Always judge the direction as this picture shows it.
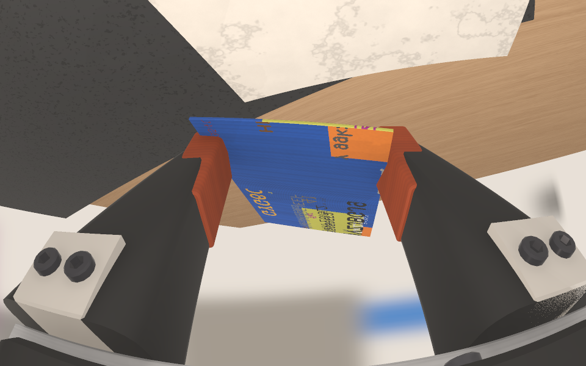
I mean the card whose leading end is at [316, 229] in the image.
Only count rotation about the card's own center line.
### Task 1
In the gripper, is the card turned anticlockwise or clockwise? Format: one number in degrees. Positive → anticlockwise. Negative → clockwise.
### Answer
-13
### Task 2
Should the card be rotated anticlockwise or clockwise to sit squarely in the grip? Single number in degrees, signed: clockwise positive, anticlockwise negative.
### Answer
-13
